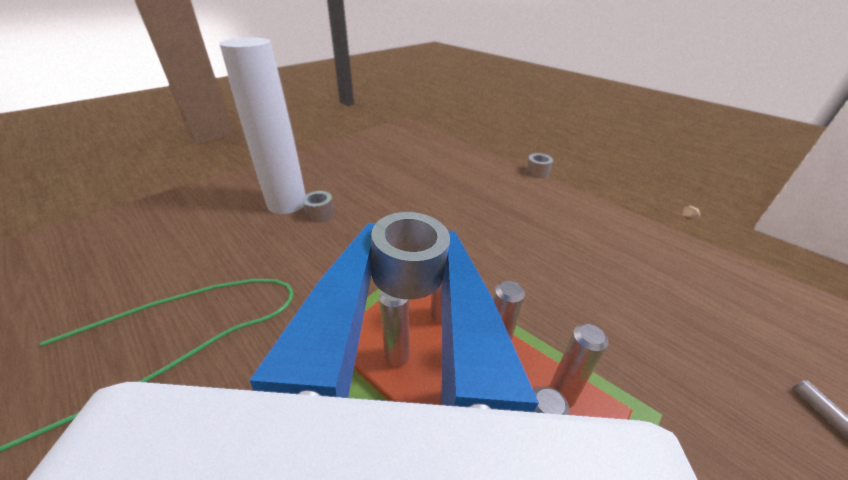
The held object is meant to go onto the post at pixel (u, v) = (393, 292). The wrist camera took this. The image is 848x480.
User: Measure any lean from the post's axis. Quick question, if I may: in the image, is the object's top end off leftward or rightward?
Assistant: It is off 4° rightward.
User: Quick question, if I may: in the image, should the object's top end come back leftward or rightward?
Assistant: It should come back 4° leftward.
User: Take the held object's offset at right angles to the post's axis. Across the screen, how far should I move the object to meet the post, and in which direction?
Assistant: 6 mm to the left
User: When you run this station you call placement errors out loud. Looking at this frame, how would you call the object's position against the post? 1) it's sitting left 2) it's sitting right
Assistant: 2
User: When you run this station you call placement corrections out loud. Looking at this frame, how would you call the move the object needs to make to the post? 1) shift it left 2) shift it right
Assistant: 1
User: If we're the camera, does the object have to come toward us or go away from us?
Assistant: away from us
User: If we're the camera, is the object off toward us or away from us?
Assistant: toward us
